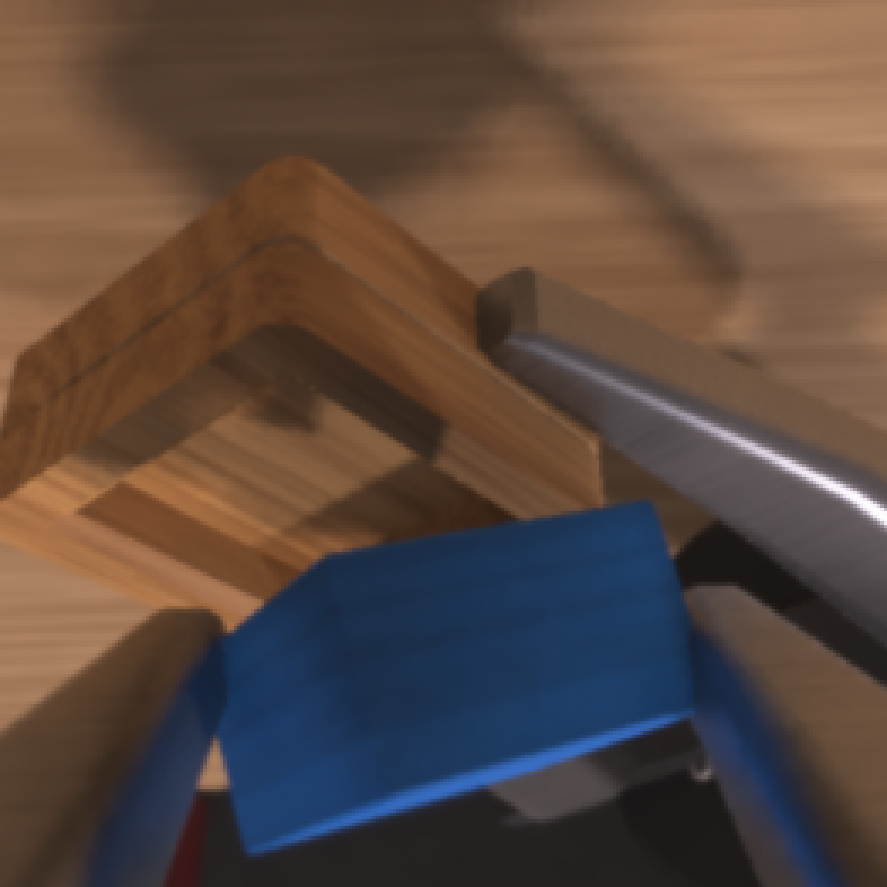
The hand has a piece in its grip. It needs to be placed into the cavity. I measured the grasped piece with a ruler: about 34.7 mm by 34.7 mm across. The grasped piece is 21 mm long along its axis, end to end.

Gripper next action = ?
Swing the piece's back end 17° left and 19° closer to the camera, pivoting on its leading end. Roll it 23° clockwise, as seen from its back end. Move the piece 12.4 mm left and 16.9 mm farther from the camera. Then slide it straight in.

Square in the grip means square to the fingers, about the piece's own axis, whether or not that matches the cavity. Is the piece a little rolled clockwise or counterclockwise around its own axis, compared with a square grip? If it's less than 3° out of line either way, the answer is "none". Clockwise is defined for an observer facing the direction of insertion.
clockwise

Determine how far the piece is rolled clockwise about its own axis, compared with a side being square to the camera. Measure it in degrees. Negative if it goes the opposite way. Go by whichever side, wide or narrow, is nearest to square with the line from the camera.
29

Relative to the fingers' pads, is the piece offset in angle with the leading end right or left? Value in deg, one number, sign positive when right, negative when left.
-14
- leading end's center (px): (416, 579)
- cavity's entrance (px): (299, 530)
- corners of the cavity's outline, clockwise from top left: (71, 526), (287, 389), (520, 533), (308, 637)
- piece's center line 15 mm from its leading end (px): (459, 726)
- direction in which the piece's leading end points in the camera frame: [-0.29, -0.93, 0.20]
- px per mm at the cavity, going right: 8.9
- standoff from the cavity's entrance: 16.3 mm
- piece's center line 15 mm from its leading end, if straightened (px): (415, 718)
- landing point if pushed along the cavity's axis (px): (416, 446)
